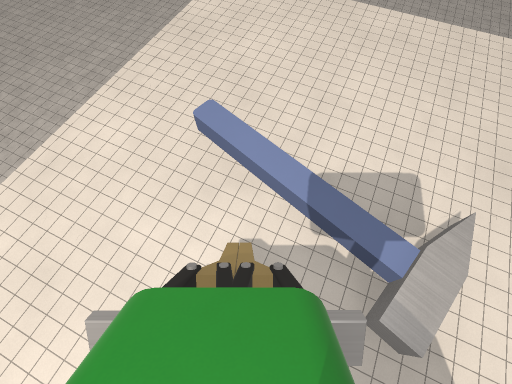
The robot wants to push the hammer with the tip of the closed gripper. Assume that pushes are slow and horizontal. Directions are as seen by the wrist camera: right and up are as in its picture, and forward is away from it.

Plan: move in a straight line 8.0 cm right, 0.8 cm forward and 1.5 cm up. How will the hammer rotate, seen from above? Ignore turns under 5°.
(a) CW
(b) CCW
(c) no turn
a
